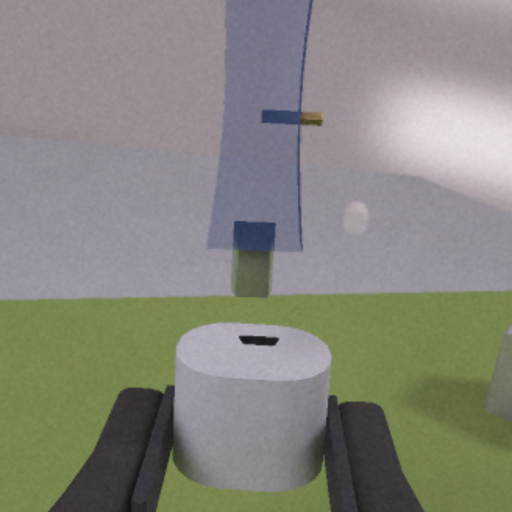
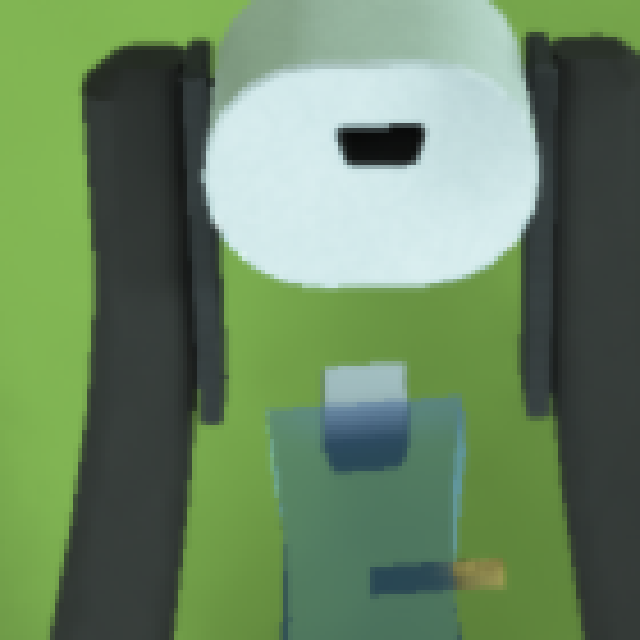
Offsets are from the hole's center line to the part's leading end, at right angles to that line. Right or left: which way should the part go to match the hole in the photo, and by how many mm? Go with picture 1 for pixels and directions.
Right, 1.5 mm
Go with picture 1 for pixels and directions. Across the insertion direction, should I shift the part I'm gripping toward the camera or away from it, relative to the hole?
I should shift it away from the camera.
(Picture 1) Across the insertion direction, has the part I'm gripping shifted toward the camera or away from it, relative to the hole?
It has shifted toward the camera.
